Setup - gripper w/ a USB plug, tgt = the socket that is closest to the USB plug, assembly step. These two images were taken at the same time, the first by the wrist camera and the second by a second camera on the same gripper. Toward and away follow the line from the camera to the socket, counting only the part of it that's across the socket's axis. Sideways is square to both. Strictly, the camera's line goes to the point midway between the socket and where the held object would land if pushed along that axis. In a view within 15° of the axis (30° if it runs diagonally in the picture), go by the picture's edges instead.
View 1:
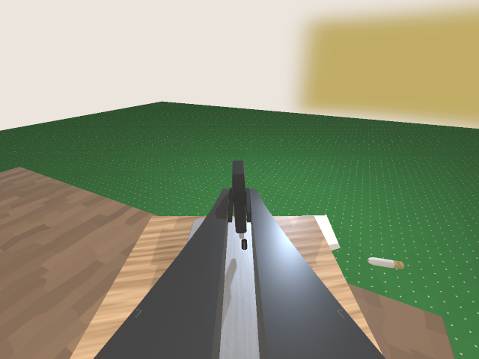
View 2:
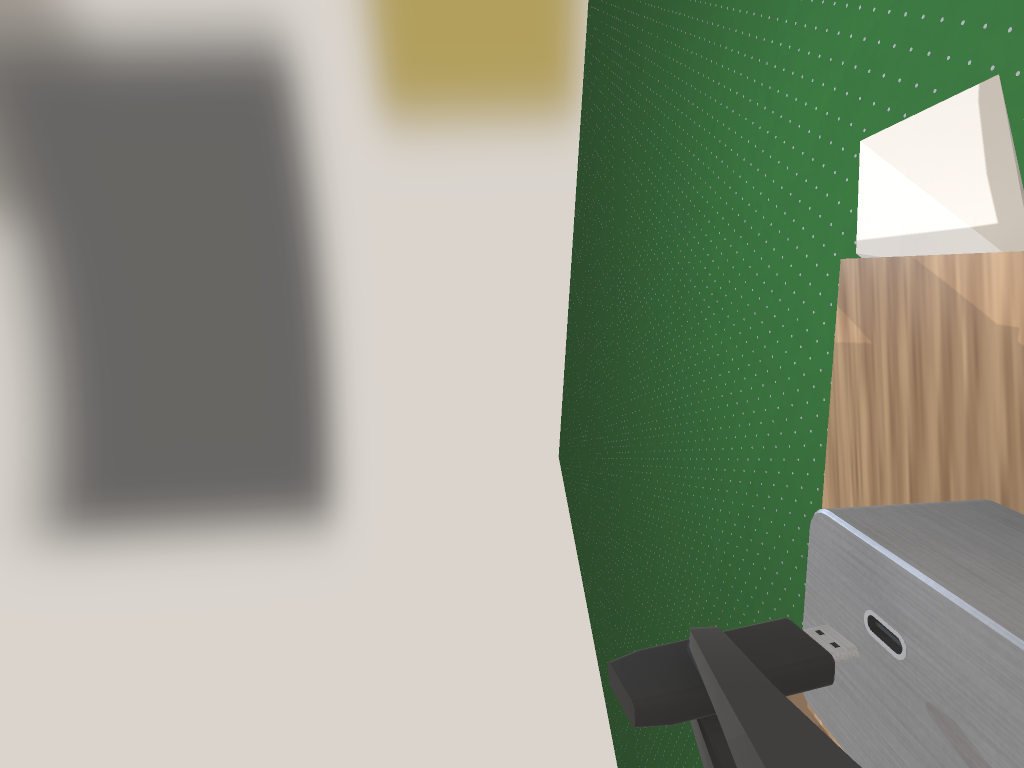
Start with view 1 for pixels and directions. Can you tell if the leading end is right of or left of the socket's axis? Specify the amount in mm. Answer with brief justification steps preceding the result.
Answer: Leading end at (241, 233), socket at (244, 244)
Gap along the axis ≈ 6.9 mm
Pushed straight in, it lands at (241, 243)
Its miss has a component of 2.8 px left
Scale that way ≈ 1.8 px/mm
Offset = 2.8 / 1.8 = 1.6 mm
Answer: left, 1.6 mm

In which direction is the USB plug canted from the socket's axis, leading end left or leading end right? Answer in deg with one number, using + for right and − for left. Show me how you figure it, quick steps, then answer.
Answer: Leading end at (241, 233)
30 mm back along its center line: (239, 190)
If it were straight, that would be at (241, 184)
The difference has a component of 2.4 px left
At about 2.1 px/mm, that's 2.4 / 2.1 = 1.1 mm
Its rear end leans asin(1.1 / 30) = 2° that way, so its leading end points right
Answer: 2

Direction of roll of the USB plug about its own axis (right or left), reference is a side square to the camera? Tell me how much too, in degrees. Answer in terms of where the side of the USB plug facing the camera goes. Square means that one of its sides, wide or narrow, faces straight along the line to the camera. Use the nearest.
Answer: left, 2°

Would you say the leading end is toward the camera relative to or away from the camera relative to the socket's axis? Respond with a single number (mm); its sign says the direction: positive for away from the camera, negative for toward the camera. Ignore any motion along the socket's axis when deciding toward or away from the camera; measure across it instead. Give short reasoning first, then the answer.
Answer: View 1: leading end at (241, 233), socket at (244, 244)
View 2: leading end at (842, 641), socket at (884, 634)
Let g be the gap along the axis, d the offset away from view 1's camera, and s the offset to the right in view 1
s ≈ -1.6 mm
In view 1 it looks 5.7 mm out along the axis: 0.73 g + 0.68 d + 0.01 s = 5.7
In view 2 it looks 0.7 mm across the axis (down is positive): -0.62 d - 0.78 s = 0.7
Solving: g = 7.0 mm, d = 0.9 mm
Answer: 0.9

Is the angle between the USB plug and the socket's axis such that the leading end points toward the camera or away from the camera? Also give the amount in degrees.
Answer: away, 9°

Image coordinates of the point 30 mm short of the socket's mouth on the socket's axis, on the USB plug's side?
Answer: (244, 198)

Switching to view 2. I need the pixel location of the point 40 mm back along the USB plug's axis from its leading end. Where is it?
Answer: (637, 689)

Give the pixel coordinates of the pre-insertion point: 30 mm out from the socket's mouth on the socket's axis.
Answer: (720, 645)

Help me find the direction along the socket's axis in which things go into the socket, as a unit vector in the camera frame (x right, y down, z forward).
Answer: [1.00, -0.05, 0.05]

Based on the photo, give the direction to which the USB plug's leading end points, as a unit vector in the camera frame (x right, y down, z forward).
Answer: [0.97, -0.12, 0.19]

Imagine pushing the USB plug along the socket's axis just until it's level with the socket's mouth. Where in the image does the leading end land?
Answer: (879, 638)

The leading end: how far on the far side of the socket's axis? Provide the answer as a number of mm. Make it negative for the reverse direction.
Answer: 1.7
